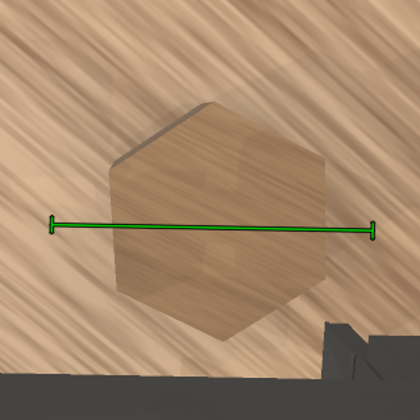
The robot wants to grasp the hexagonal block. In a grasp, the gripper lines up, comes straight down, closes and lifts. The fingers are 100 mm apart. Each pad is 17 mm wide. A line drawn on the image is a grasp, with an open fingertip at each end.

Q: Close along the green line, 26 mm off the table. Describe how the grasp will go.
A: It's held firmly, and lifts cleanly.
